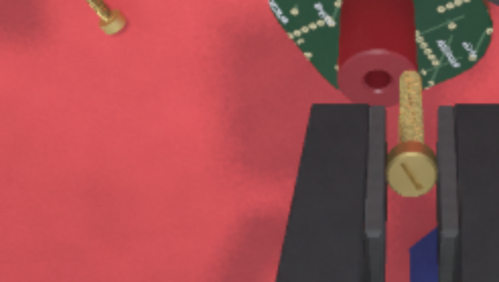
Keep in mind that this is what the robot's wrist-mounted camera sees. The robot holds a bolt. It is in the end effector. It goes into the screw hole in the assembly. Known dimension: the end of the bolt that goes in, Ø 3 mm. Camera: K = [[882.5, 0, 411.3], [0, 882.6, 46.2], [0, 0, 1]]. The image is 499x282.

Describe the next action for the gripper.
Tilt the bolt's rear end 18° away from the camera, pivoting on its tip. Shift the bolt 0.45 cm left and 0.38 cm away from the camera. Then push it straight in.
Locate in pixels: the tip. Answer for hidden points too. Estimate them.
(410, 79)
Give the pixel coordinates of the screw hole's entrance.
(377, 81)
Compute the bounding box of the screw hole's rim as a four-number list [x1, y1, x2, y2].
[364, 72, 390, 91]
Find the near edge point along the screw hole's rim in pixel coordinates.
(377, 72)
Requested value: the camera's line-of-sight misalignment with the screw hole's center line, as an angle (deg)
43
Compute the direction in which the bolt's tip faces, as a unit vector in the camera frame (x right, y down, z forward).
[-0.01, -0.40, 0.92]
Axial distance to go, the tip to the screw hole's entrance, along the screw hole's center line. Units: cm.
0.37 cm
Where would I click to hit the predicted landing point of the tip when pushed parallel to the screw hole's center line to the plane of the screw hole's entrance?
(409, 60)
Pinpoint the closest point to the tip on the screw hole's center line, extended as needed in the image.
(377, 100)
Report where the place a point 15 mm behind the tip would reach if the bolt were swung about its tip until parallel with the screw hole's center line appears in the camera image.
(414, 164)
